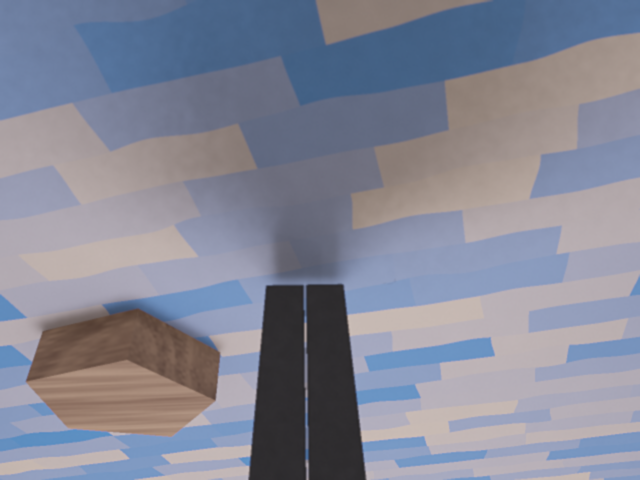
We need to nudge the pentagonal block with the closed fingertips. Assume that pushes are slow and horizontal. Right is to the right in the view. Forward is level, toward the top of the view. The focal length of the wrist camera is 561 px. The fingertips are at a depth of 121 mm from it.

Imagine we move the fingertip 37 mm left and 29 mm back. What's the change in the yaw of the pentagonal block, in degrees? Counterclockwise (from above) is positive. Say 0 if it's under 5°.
0
